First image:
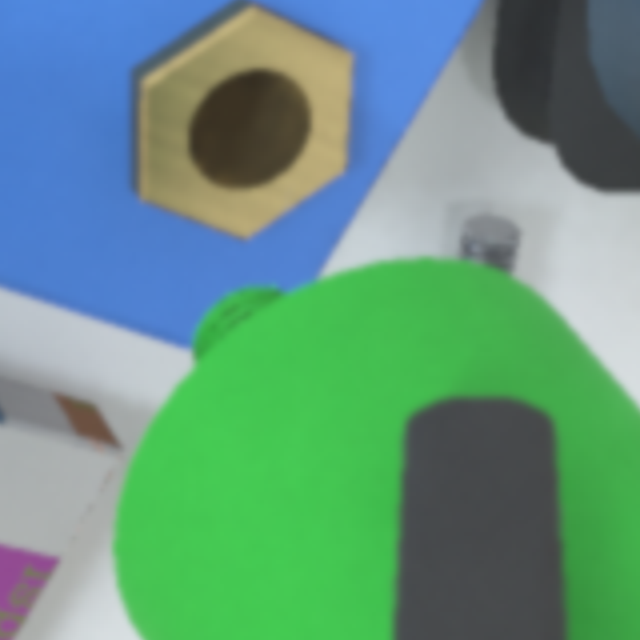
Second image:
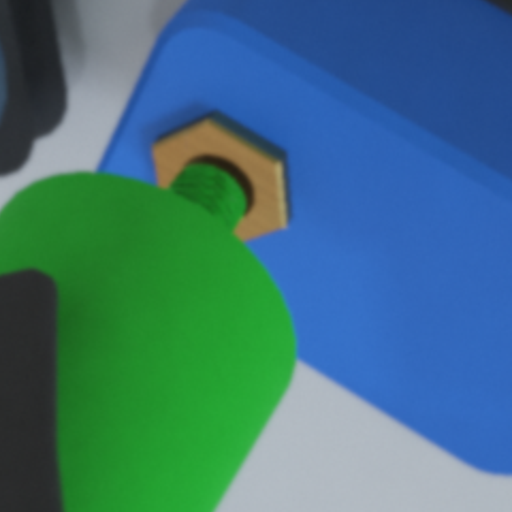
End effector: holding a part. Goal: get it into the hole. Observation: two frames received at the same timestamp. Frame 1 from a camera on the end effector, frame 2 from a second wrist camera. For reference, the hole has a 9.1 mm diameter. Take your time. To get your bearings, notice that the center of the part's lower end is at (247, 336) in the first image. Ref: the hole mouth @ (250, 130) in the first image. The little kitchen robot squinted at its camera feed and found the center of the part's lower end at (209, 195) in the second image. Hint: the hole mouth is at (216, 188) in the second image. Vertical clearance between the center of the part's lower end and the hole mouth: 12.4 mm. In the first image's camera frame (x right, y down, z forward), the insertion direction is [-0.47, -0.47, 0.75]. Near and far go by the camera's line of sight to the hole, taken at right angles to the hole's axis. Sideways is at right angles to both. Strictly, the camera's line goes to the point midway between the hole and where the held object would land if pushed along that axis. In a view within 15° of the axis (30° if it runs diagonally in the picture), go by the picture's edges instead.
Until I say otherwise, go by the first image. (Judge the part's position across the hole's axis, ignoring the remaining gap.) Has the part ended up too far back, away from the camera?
Yes
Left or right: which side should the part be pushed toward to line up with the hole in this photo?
right
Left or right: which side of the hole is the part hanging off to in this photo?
left
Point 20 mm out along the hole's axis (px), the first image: (376, 267)
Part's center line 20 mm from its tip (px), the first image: (380, 509)
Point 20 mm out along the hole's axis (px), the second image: (143, 298)
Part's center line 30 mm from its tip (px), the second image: (75, 402)
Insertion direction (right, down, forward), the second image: [0.45, -0.56, 0.70]
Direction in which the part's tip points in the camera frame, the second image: [0.45, -0.56, 0.69]
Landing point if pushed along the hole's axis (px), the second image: (252, 130)
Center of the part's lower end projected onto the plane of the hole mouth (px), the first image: (179, 247)
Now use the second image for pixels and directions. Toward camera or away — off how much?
9.6 mm toward the camera.
